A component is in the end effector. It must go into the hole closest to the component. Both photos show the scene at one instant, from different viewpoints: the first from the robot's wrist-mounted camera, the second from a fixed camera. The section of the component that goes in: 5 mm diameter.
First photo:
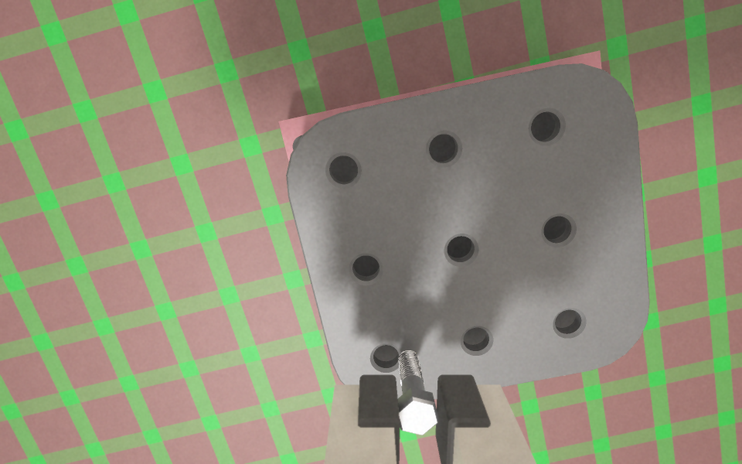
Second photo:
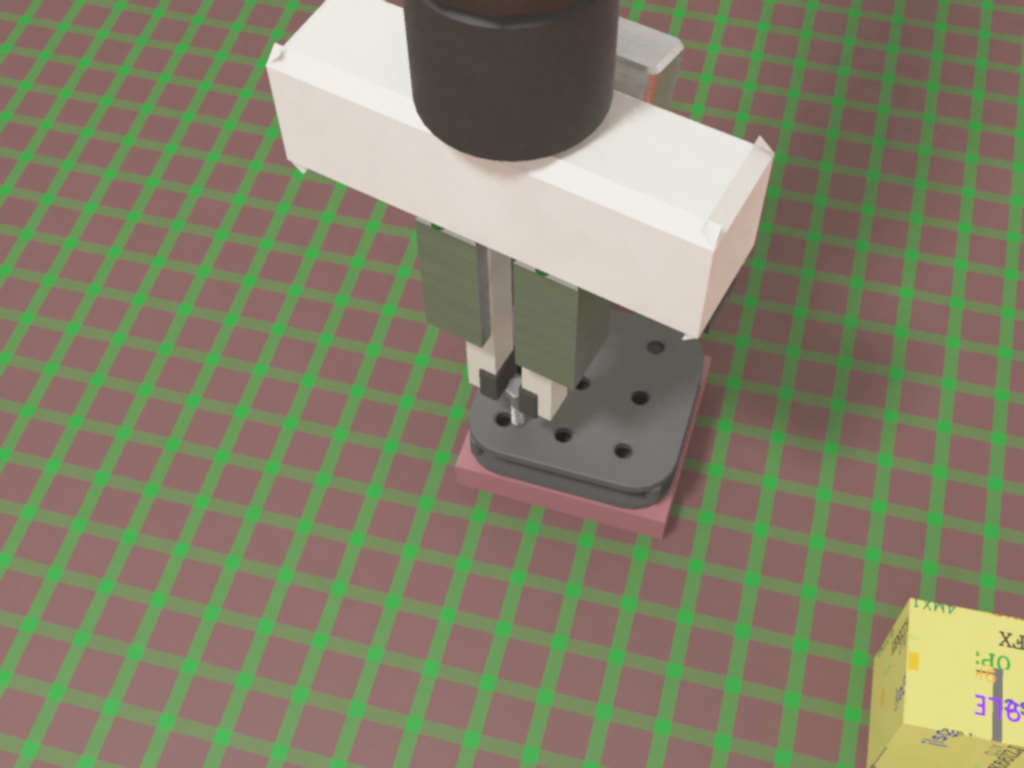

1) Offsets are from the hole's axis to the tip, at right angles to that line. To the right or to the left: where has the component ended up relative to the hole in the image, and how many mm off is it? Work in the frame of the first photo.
To the right, 5.3 mm
